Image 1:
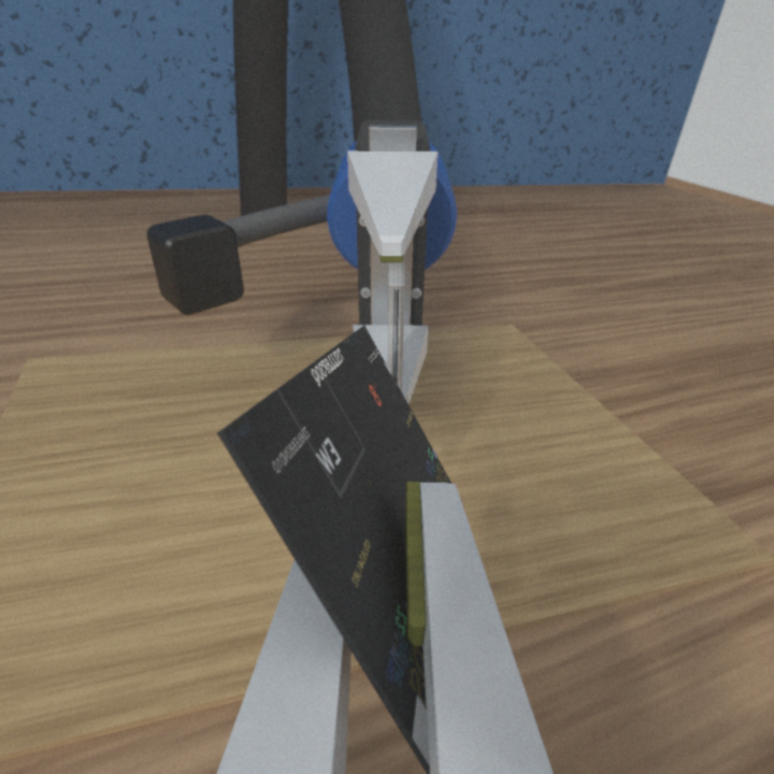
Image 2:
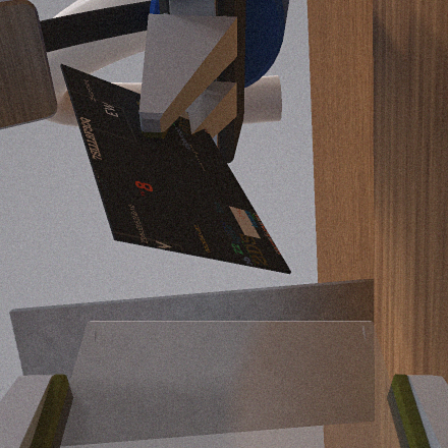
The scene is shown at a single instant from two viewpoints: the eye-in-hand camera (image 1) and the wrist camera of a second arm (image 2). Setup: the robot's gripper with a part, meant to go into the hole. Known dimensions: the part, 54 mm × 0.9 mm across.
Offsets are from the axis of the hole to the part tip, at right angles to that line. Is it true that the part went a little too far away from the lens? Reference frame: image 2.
Yes
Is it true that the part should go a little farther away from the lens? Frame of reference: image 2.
No
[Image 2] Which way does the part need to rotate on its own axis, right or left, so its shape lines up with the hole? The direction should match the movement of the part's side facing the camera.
left
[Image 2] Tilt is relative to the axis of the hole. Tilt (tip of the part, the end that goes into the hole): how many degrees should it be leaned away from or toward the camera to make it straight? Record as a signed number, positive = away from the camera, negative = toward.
-8°
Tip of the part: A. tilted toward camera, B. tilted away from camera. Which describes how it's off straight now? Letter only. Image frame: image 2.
B
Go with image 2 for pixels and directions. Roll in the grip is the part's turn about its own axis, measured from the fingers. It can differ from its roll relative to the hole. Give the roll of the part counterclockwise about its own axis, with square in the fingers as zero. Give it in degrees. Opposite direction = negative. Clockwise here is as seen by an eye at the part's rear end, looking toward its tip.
30
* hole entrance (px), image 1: (395, 370)
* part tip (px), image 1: (413, 415)
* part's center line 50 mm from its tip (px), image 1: (386, 497)
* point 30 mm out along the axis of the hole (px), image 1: (395, 431)
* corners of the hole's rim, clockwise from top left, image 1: (393, 292), (399, 292), (396, 436), (391, 436)
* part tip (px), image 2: (213, 258)
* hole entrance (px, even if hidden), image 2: (230, 327)
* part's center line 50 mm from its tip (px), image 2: (162, 149)
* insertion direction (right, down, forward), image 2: [0.00, 0.65, -0.76]
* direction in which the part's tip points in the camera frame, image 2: [0.34, 0.71, -0.62]
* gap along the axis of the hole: 28.5 mm
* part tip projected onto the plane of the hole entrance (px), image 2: (210, 342)
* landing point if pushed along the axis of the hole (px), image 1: (410, 359)
